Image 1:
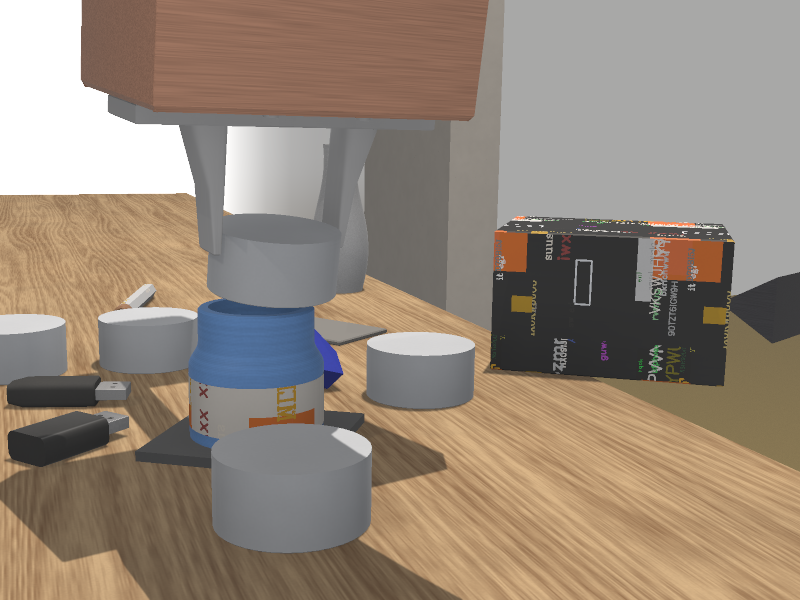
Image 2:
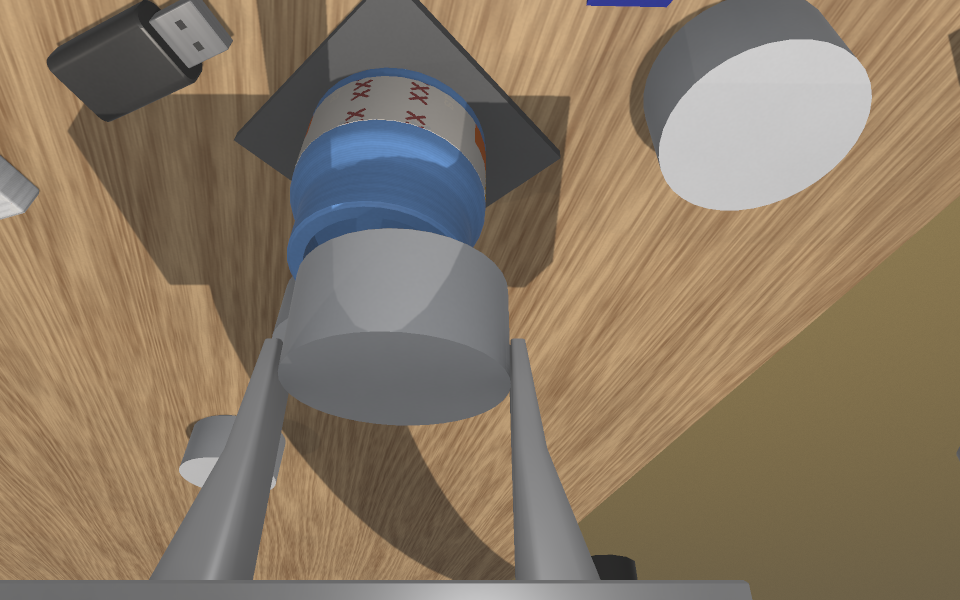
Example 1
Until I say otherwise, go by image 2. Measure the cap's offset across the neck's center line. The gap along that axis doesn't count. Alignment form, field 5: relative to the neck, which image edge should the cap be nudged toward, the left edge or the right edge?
Left edge
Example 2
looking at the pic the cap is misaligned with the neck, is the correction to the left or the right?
to the left
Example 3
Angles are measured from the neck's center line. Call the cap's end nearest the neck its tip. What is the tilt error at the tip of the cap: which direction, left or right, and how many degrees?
Left, 2°
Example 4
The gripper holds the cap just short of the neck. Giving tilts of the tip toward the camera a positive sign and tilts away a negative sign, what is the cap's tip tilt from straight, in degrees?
+8°
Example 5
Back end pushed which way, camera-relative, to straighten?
Toward the camera.
